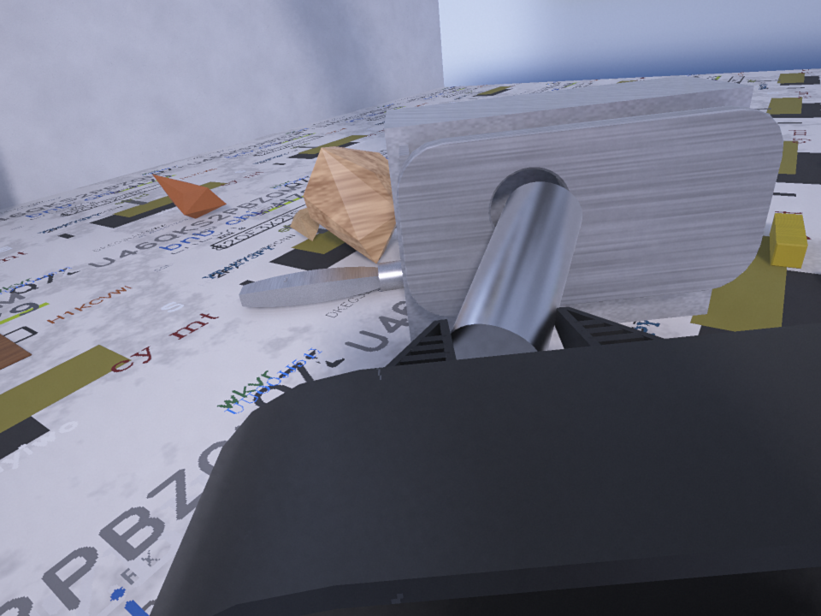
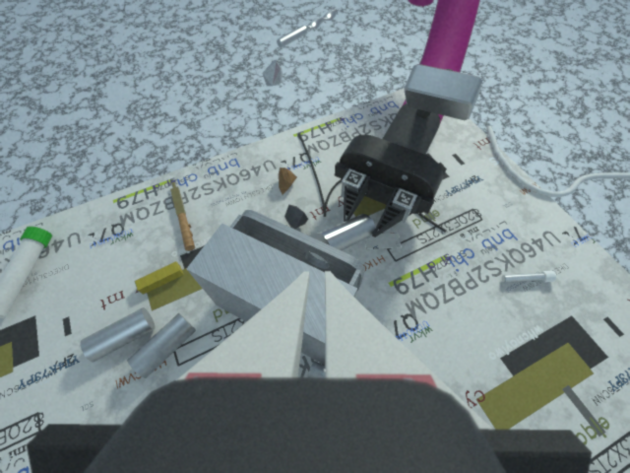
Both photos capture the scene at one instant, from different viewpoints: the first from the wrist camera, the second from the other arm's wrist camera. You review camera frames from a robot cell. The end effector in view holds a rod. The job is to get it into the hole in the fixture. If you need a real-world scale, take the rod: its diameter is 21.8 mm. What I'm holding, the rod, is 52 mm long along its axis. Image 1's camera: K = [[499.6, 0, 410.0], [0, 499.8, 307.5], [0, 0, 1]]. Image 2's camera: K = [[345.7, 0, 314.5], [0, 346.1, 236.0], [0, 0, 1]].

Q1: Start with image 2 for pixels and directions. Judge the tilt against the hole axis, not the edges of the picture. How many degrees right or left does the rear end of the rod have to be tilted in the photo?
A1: 29° left.
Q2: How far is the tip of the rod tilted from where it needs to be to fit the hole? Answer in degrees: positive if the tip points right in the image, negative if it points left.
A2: -29°
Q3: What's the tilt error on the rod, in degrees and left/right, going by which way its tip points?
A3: 29° left
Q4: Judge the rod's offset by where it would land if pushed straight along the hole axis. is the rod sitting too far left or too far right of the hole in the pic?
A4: too far left
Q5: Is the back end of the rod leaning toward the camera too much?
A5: No
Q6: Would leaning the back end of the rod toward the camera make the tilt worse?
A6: No
